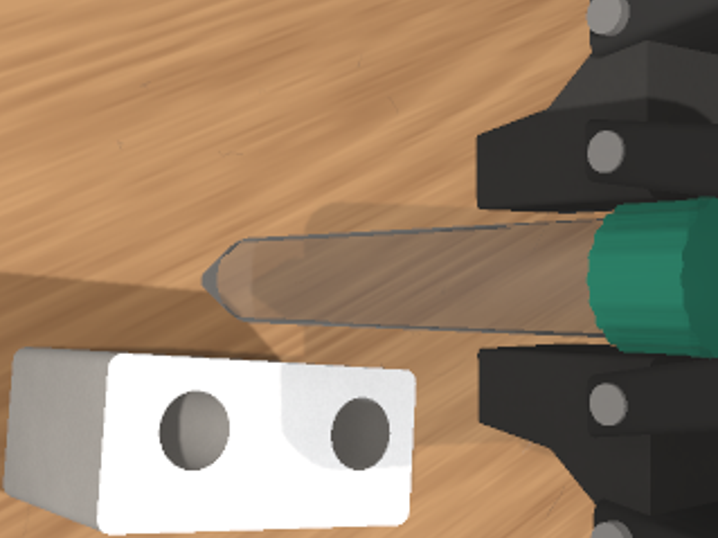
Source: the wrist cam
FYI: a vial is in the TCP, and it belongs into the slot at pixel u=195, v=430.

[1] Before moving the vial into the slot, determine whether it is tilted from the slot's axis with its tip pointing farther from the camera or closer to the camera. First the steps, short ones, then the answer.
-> If it were straight, the vial would be seen about 29° from end-on
It's seen about 34° from end-on
Its tail end leans 34 - 29 = 5° farther from the camera, so its tip points closer to the camera
=> Closer
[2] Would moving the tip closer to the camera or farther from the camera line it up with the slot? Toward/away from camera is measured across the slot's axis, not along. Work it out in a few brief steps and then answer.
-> Tip at [209, 280], slot at [195, 430]
Gap along the axis ≈ 16.3 mm
Pushed straight in, it lands at [168, 282]
Its miss has a component of 37.4 px closer to the camera
Scale that way ≈ 4.62 px/mm
Offset = 37.4 / 4.62 = 8.1 mm
=> Farther
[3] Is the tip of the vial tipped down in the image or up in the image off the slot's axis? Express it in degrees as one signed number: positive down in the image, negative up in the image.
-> -1
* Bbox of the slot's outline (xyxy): [159, 390, 229, 470]
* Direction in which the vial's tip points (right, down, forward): [-0.62, 0.01, 0.78]
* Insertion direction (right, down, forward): [-0.54, 0.03, 0.84]
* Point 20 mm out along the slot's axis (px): [247, 439]
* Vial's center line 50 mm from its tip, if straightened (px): [375, 272]
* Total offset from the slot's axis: 29.2 mm
